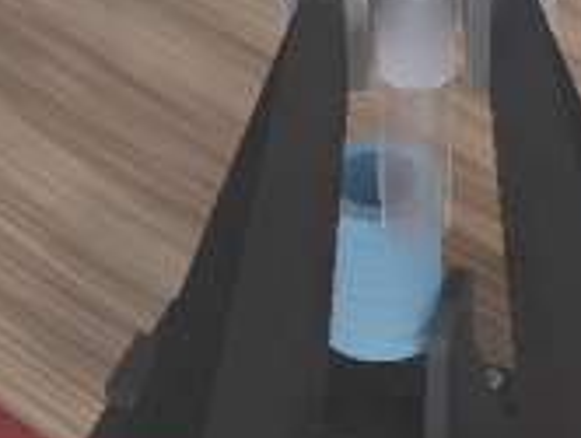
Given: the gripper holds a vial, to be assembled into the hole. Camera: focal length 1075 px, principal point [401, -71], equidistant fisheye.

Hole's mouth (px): [376, 177]
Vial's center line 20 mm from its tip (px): [415, 123]
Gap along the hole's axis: 1 mm
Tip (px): [415, 225]
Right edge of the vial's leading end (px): [445, 225]
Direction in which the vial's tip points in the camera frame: [0.00, 0.87, 0.49]
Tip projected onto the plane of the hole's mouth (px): [415, 230]
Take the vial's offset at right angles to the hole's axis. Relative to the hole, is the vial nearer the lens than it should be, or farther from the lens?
Nearer
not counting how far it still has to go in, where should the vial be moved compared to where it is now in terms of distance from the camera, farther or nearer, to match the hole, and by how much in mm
farther, 12 mm
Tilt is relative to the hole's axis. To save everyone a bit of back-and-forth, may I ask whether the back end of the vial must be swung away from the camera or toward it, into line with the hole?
Away
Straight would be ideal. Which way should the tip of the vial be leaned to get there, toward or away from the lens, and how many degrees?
Toward the lens, 2°
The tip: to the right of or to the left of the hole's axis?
Right
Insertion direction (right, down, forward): [0.01, 0.89, 0.46]
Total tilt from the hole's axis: 2 degrees
